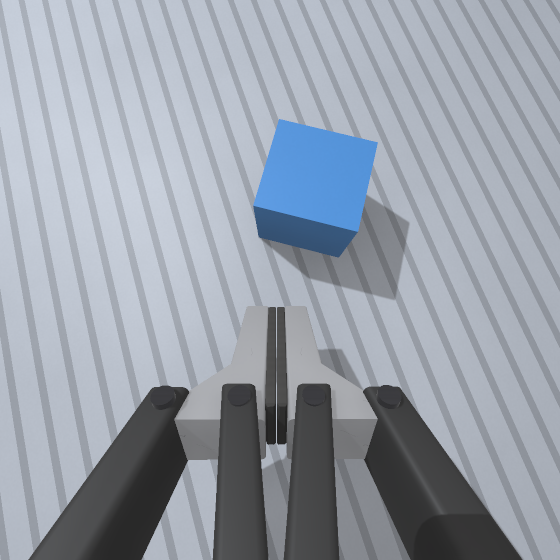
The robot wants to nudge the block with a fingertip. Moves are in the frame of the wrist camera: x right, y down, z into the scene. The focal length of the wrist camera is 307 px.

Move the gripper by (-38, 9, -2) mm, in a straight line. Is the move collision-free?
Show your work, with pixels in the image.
Path of the gripper's tip: (276, 326) to (149, 357)
Height above the table: 15 mm to 15 mm
Nothing is in the way.
Answer: Yes.

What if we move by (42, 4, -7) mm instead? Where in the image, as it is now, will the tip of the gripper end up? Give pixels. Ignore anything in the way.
(424, 345)

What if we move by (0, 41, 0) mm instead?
(276, 460)
